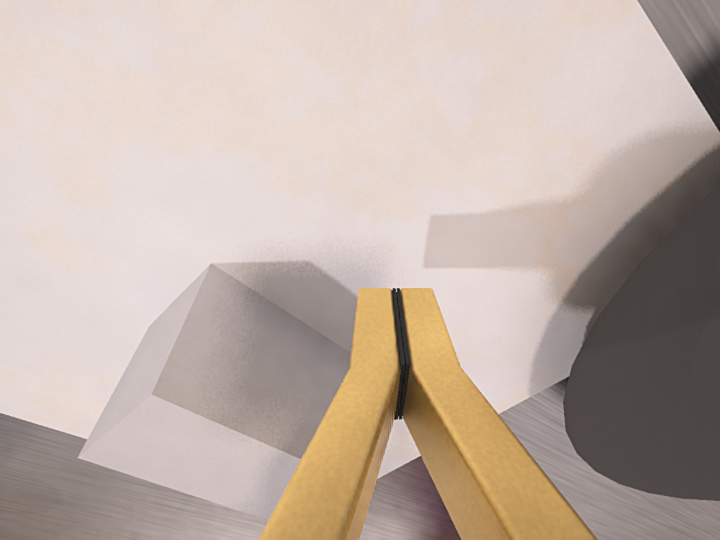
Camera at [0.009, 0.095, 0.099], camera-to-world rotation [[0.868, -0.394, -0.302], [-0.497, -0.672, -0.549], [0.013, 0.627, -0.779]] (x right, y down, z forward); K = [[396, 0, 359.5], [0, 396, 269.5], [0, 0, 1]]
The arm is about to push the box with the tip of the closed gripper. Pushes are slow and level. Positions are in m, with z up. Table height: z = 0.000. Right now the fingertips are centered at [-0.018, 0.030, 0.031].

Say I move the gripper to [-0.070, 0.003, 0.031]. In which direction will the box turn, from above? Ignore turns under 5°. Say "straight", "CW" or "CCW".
CW
